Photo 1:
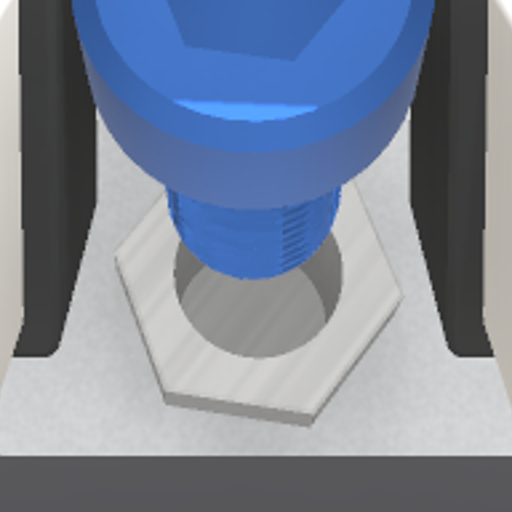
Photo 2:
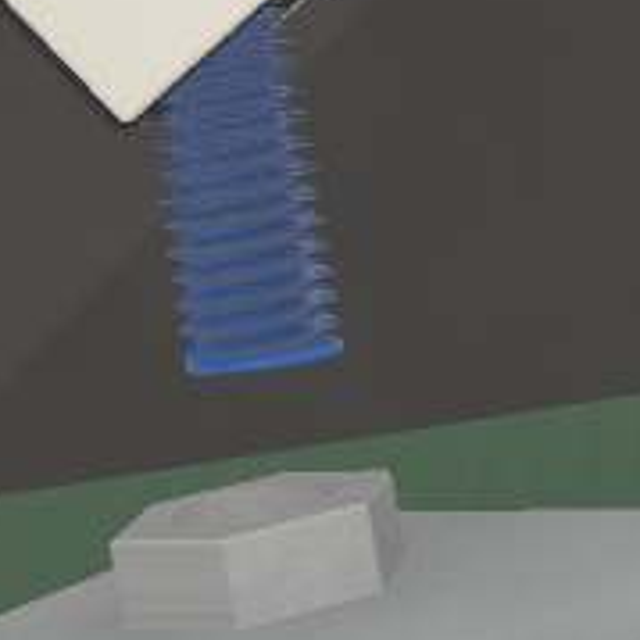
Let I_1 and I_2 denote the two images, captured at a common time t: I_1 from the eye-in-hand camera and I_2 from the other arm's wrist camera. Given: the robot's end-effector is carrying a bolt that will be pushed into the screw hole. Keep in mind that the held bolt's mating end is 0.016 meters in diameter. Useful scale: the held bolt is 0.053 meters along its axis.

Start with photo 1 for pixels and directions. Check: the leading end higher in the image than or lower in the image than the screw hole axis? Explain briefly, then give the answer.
Leading end at [253, 198], screw hole at [258, 271]
Gap along the axis ≈ 13.9 mm
Pushed straight in, it lands at [249, 234]
Its miss has a component of 37.4 px up in the image
Scale that way ≈ 10.04 px/mm
Offset = 37.4 / 10.04 = 3.7 mm
So: Higher
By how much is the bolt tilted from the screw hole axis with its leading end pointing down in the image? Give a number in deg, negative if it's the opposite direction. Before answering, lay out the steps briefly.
Leading end at [253, 198]
30 mm back along its center line: [253, 87]
If it were straight, that would be at [263, 100]
The difference has a component of 13.3 px up in the image
At about 12.27 px/mm, that's 13.3 / 12.27 = 1.1 mm
Its rear end leans asin(1.1 / 30) = 2° that way, so its leading end points down in the image
So: 2
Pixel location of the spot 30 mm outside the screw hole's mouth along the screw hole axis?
[269, 193]
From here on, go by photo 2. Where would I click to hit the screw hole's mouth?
[253, 504]
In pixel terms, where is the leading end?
[265, 361]
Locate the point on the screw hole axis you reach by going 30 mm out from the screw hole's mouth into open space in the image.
[195, 207]
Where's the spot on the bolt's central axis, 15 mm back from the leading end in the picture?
[242, 211]
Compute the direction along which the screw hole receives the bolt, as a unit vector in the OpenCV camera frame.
[0.14, 0.97, 0.19]
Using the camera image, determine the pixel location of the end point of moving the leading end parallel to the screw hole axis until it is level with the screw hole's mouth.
[291, 495]
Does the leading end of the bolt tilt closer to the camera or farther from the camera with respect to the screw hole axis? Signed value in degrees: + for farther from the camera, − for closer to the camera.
-1
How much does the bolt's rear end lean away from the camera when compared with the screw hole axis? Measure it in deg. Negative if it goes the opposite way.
1
